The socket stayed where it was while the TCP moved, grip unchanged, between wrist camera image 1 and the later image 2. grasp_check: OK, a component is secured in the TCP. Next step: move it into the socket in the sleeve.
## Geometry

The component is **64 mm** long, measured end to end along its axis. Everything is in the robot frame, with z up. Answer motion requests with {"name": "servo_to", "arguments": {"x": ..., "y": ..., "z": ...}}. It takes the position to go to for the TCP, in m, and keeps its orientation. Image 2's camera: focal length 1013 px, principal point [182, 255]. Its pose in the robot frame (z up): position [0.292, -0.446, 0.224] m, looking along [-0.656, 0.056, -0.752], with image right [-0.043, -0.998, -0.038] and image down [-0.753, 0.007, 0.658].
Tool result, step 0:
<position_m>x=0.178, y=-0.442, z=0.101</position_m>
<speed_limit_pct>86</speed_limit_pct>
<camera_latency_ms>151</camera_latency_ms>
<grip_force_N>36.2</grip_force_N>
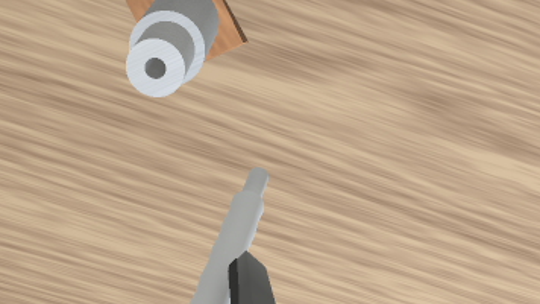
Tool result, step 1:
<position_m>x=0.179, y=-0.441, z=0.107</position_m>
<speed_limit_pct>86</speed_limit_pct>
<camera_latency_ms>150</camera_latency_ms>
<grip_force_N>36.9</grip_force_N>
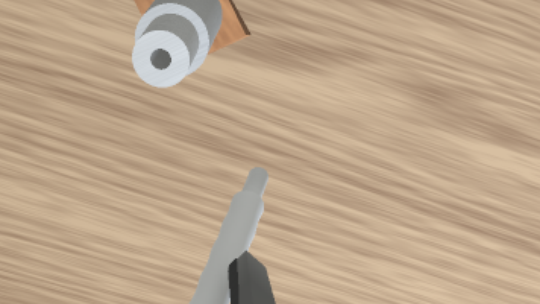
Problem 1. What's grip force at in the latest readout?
36.9 N

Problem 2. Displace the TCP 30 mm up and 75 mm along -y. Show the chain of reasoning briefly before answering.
Now at x=0.179, y=-0.441, z=0.107
Move by x=0.000, y=-0.075, z=0.030
x: 0.179 + 0.000 = 0.179
y: -0.441 - 0.075 = -0.516
z: 0.107 + 0.030 = 0.137
So: {"name": "servo_to", "arguments": {"x": 0.179, "y": -0.516, "z": 0.137}}
